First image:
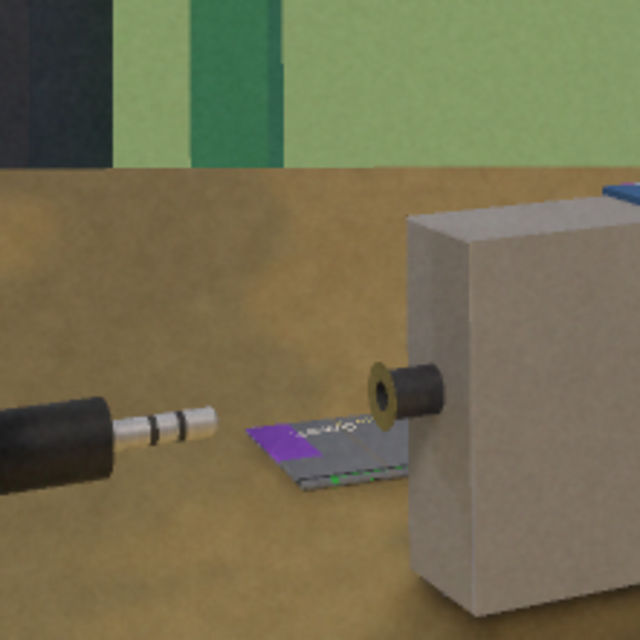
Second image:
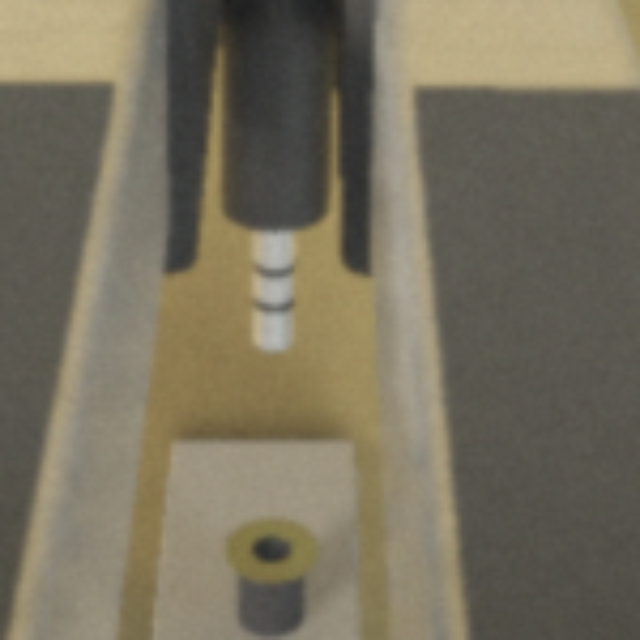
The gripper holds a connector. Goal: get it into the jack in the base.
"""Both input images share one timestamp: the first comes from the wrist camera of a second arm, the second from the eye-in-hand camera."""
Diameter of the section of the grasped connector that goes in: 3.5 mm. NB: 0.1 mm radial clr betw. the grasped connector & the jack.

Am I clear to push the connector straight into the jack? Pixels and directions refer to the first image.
Yes. It's lined up and straight, so push it straight in.
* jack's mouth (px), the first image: (382, 396)
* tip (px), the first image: (215, 421)
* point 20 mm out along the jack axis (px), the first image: (232, 418)
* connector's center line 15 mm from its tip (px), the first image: (94, 438)
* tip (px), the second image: (273, 343)
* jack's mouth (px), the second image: (271, 549)
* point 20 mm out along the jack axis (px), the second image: (273, 364)
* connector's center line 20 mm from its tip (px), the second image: (276, 141)
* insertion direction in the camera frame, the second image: [-0.02, 0.93, 0.36]
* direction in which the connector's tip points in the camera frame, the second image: [-0.02, 0.93, 0.36]
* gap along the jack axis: 22.2 mm
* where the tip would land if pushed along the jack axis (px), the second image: (271, 549)
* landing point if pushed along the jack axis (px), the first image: (382, 396)

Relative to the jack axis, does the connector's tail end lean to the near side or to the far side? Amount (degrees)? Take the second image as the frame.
0 deg
